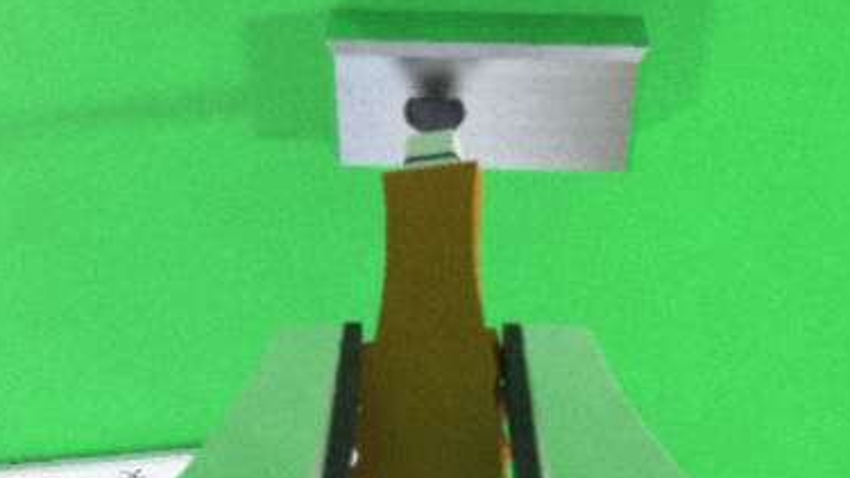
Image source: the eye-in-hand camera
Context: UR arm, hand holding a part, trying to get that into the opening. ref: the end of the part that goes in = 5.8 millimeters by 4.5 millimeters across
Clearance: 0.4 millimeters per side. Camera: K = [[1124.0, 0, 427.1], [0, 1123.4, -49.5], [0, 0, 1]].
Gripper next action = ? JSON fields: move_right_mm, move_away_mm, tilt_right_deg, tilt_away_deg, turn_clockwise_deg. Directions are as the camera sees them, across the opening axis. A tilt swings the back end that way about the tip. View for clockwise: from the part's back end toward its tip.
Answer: {"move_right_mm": 0.0, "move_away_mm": 0.0, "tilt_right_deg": -2, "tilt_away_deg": -1, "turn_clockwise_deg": 11}
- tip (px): (432, 142)
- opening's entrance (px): (434, 112)
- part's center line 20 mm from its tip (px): (432, 310)
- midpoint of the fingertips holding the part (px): (432, 342)
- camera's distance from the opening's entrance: 11.9 cm
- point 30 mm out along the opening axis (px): (423, 362)
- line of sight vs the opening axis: 43°
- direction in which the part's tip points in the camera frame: [0.01, -0.59, 0.80]
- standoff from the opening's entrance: 4 mm
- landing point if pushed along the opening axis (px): (434, 112)
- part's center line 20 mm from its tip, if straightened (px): (425, 306)
